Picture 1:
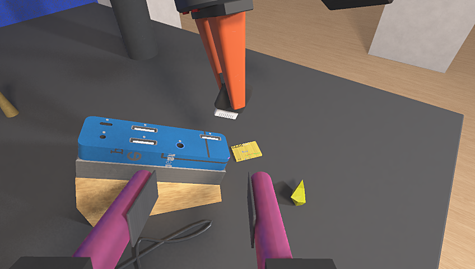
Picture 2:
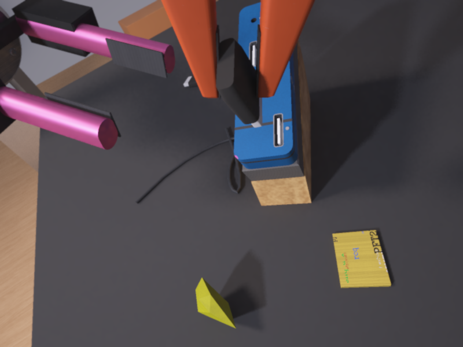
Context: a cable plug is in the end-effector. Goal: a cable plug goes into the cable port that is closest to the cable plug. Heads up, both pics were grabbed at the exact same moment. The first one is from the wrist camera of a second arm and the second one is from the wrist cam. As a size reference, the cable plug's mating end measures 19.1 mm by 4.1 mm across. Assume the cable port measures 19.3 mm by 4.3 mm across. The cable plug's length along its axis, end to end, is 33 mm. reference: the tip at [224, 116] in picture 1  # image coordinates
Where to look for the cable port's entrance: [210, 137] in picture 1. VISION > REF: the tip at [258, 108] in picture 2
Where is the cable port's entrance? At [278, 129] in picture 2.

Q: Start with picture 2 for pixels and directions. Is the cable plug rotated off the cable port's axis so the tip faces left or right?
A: Right
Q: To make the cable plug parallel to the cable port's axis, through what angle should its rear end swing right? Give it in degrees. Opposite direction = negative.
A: 4
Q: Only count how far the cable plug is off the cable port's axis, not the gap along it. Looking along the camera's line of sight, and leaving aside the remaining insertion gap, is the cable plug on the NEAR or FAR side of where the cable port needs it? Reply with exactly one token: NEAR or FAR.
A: NEAR
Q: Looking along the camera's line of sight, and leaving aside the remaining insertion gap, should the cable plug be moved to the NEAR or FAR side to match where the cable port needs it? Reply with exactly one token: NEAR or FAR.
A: FAR
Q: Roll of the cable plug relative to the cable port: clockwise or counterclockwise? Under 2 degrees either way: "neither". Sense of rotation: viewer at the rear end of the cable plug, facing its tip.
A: neither
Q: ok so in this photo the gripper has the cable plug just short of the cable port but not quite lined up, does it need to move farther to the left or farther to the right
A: farther to the right
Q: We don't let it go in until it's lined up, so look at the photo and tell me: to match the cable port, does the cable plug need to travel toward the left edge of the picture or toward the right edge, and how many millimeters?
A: Toward the right edge, 4.1 mm
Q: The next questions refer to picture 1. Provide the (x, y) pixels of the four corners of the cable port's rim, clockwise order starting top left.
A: [200, 134], [220, 137], [221, 140], [200, 137]
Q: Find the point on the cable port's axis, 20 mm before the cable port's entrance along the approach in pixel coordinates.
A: [217, 120]
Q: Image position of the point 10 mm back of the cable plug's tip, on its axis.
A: [229, 107]
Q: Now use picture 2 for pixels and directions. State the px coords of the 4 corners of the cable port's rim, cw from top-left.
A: [274, 115], [281, 113], [282, 145], [274, 146]
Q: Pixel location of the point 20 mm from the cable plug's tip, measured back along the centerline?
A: [240, 83]
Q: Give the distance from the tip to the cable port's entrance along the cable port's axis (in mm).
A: 28.2
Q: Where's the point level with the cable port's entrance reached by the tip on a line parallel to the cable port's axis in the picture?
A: [273, 136]
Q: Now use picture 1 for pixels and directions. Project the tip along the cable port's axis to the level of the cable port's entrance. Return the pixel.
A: [214, 140]
